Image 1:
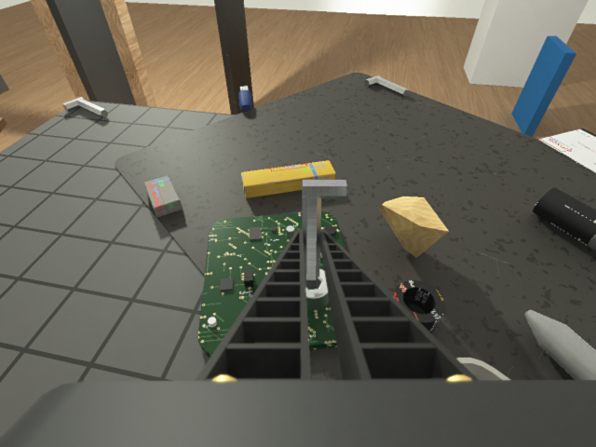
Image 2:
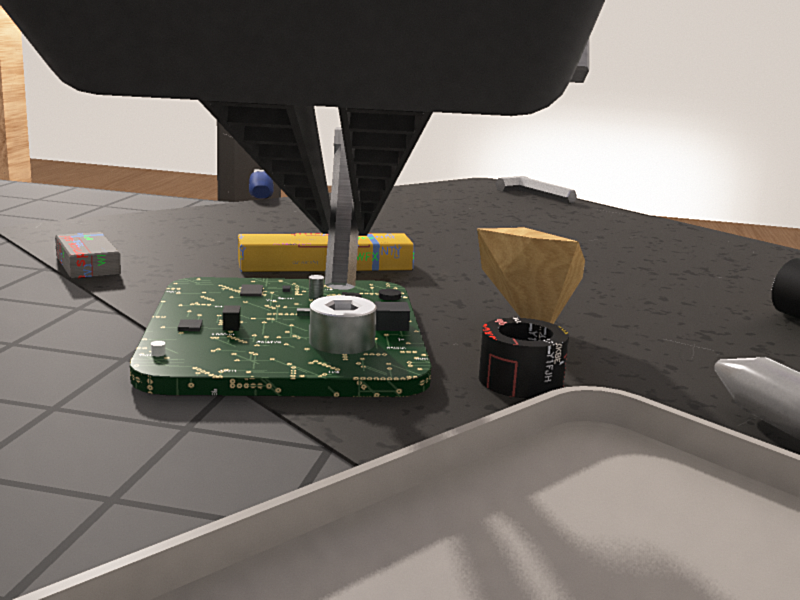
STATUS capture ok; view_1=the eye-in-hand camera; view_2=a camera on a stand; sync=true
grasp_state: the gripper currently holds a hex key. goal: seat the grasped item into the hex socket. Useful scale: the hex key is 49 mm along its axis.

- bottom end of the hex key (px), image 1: (310,277)
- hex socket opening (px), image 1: (312,281)
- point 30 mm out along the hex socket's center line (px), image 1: (314,242)
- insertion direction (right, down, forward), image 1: [0.00, 0.72, 0.70]
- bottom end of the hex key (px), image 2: (339,287)
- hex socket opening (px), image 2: (343,305)
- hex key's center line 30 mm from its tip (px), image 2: (346,188)
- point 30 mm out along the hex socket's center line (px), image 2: (346,204)
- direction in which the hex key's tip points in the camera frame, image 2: [-0.06, 0.98, -0.18]
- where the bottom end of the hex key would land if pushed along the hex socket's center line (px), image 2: (339,306)
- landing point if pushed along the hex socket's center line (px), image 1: (310,283)

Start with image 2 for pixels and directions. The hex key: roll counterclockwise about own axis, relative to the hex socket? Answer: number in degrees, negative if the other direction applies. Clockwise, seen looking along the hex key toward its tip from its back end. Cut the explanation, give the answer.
-6.3

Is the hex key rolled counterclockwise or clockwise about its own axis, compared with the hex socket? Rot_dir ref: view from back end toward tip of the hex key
clockwise

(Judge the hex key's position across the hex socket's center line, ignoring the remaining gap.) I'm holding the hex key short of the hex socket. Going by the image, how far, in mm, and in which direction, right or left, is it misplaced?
1.2 mm, left

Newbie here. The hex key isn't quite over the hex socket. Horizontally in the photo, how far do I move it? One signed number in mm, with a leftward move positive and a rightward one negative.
-1.2 mm

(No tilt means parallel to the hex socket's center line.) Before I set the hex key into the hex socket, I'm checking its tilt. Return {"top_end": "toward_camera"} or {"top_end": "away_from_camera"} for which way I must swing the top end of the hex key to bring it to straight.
{"top_end": "toward_camera"}

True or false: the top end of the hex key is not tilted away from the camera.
False

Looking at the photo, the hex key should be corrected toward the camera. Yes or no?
No

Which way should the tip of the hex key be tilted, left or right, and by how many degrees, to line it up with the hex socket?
Right, 2.0 degrees

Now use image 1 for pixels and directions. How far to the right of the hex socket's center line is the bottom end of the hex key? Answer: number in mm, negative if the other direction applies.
-1.1

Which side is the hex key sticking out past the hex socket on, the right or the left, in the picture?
left
